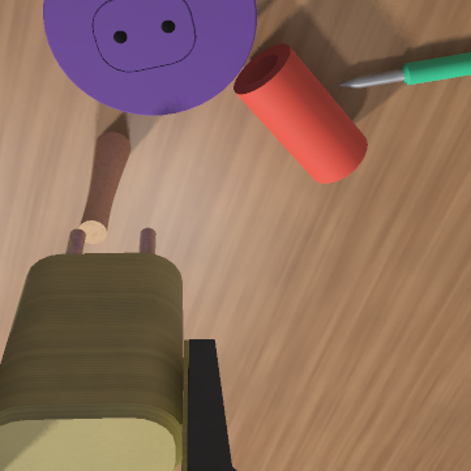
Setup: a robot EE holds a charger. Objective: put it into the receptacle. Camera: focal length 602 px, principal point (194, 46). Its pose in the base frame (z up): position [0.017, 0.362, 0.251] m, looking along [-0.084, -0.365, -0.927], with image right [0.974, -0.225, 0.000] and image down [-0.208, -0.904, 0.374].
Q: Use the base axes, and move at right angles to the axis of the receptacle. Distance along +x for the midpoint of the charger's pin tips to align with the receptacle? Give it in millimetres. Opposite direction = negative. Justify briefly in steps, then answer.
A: Move right ≈ -3.0 mm, along [0.90, -0.43, 0.00]
Move farther from the camera ≈ -26.9 mm, along [-0.43, -0.90, 0.00]
x: -3.0 × 0.9 + -26.9 × -0.43 = 8.9 mm
Answer: 8.9
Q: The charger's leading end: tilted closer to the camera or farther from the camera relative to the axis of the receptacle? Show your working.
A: Leading end at (113, 233)
50 mm back along its center line: (88, 413)
If it were straight, that would be at (81, 403)
The difference has a component of 9.9 px farther from the camera
At about 3.58 px/mm, that's 9.9 / 3.58 = 2.8 mm
Its rear end leans asin(2.8 / 50) = 3° that way, so its leading end points closer to the camera
Answer: Closer
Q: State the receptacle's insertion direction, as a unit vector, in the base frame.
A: [0.00, 0.00, -1.00]
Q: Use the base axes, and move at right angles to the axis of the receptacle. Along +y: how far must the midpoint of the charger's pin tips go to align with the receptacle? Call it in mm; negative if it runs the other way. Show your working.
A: Move right ≈ -3.0 mm, along [0.90, -0.43, 0.00]
Move farther from the camera ≈ -26.9 mm, along [-0.43, -0.90, 0.00]
y: -3.0 × -0.43 + -26.9 × -0.9 = 25.5 mm
Answer: 25.5
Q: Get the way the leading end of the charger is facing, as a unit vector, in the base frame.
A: [-0.01, 0.07, -1.00]
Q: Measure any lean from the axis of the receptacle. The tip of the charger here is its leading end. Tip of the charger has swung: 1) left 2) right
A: 1
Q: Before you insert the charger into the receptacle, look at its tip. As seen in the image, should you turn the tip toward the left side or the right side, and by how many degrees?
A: The right side, 2 degrees
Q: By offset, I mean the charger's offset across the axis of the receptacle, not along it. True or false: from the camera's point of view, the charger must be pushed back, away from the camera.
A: False
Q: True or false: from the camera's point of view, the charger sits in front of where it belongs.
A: False
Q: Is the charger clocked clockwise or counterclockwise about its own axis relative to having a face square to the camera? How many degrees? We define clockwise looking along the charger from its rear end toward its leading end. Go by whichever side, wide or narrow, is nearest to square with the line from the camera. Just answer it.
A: Counterclockwise, 9°
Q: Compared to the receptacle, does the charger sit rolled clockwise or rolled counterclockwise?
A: Clockwise
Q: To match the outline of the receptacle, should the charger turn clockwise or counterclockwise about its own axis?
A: Counterclockwise
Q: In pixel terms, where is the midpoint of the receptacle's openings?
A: (144, 31)
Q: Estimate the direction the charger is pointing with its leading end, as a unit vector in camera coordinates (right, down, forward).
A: [-0.02, -0.43, 0.90]
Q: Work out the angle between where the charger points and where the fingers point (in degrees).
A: 4°
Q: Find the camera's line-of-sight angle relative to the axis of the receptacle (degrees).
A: 21°
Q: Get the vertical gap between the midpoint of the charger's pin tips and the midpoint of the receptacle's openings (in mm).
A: 84.0 mm
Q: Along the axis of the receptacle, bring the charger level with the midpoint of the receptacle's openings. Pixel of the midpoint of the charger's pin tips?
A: (139, 94)
